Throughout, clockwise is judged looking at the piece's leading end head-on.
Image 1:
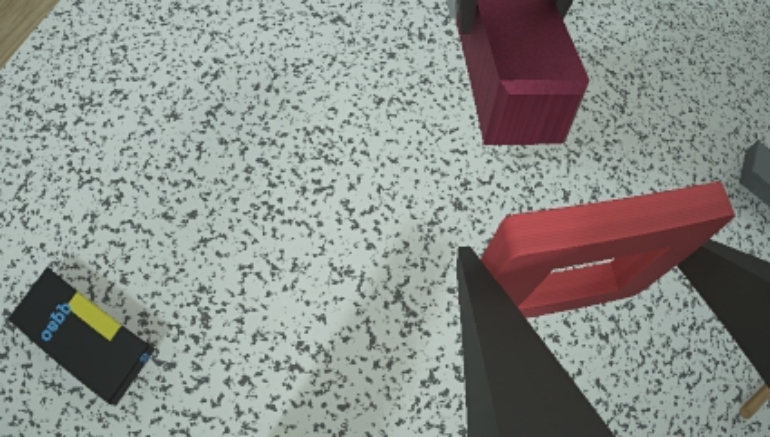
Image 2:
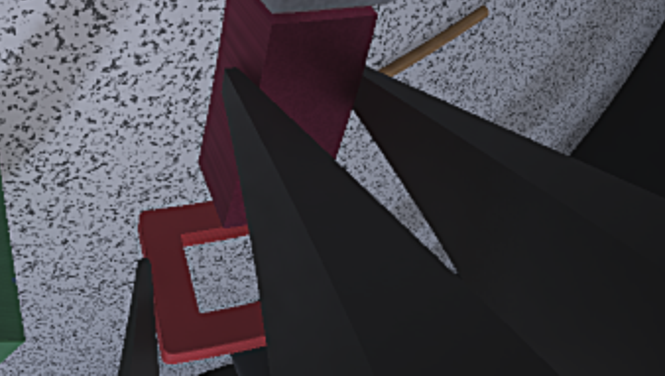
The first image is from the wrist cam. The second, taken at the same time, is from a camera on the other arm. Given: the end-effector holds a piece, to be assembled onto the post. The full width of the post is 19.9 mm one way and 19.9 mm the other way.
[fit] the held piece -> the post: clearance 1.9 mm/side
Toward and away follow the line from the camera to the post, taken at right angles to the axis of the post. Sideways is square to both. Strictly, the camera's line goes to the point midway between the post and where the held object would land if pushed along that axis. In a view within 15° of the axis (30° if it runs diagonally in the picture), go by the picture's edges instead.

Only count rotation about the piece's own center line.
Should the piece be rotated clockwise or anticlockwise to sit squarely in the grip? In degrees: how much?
anticlockwise, 2 degrees
